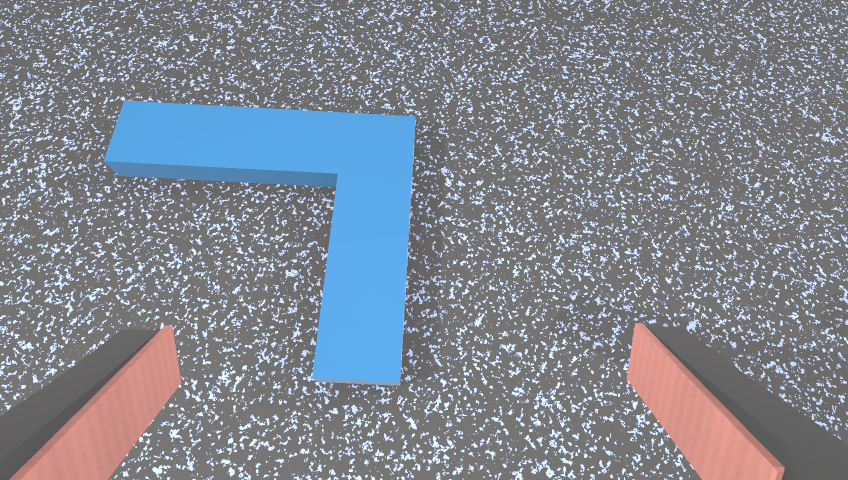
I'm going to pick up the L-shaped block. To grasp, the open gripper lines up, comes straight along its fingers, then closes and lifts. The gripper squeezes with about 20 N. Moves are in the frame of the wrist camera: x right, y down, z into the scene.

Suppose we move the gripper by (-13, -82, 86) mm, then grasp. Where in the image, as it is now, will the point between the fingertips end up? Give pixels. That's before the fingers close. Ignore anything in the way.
(380, 74)

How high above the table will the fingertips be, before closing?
39 mm

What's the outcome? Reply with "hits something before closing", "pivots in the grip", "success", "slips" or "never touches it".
never touches it
